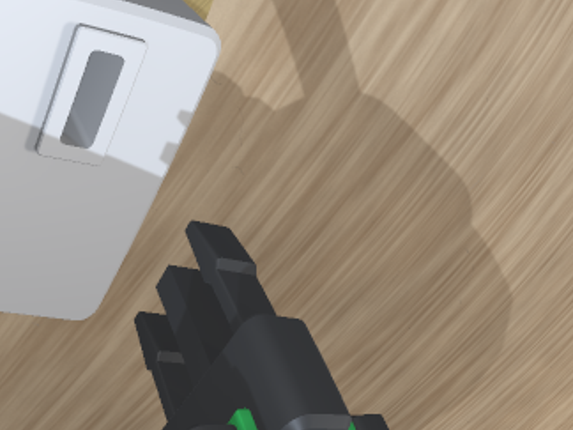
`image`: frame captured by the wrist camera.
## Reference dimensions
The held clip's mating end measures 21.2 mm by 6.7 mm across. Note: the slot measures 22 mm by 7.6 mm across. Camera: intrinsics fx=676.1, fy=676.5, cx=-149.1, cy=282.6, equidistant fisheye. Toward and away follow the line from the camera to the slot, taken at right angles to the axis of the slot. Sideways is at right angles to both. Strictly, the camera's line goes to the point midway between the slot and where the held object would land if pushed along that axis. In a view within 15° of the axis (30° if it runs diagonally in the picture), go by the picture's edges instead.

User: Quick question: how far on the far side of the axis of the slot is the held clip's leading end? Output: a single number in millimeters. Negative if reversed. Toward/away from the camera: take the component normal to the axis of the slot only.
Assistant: -2.1

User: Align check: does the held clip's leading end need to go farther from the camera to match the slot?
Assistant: Yes
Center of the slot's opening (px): (91, 101)
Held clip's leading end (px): (180, 276)
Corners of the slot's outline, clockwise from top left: (91, 48), (126, 57), (90, 149), (58, 143)
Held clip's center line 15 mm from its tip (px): (216, 359)
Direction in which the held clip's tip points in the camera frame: [0.02, -0.69, 0.72]
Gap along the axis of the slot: 53.5 mm
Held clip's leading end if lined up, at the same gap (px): (184, 285)
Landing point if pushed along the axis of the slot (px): (87, 93)
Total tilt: 0 degrees
